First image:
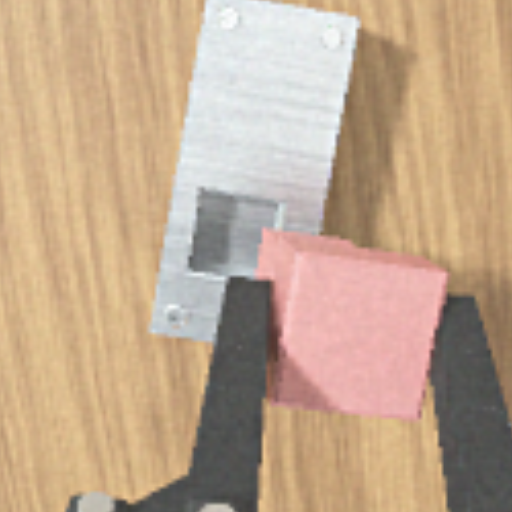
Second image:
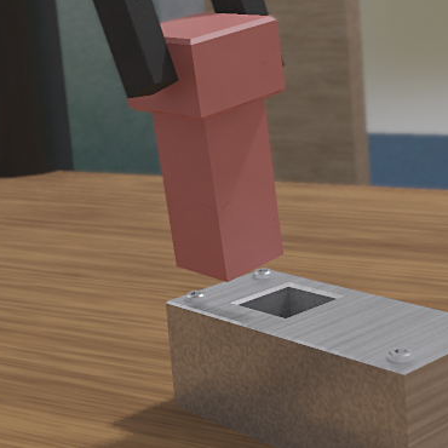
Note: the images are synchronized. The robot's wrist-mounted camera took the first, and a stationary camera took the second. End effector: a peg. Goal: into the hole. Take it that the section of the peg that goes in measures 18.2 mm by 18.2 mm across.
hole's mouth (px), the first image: (234, 238)
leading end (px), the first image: (298, 275)
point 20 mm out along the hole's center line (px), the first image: (234, 255)
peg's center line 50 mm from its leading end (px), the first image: (351, 330)
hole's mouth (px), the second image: (287, 299)
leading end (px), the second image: (230, 260)
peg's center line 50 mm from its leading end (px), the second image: (201, 56)
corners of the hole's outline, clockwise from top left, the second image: (234, 302), (288, 283), (340, 296), (286, 316)
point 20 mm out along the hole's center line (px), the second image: (281, 220)
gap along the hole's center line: 13 mm
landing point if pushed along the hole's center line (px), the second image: (234, 312)
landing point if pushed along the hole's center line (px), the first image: (295, 263)
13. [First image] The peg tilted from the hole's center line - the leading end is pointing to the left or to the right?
left
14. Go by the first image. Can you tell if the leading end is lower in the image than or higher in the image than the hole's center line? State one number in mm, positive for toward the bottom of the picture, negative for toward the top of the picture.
+6
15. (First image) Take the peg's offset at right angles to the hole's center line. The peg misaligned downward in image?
Yes
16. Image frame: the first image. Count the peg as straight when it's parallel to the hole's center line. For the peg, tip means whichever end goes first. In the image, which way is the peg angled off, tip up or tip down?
Tip down
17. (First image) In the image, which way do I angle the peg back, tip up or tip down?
Tip up
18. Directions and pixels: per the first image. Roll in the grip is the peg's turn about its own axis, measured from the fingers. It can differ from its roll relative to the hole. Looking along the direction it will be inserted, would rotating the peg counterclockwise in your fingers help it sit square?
Yes
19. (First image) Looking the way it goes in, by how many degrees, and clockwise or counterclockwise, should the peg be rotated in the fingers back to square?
It should be rotated 4° counterclockwise back to square.
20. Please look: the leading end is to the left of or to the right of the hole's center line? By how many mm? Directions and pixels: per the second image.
left, 13 mm
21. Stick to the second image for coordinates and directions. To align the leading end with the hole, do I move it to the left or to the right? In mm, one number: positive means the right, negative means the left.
+13
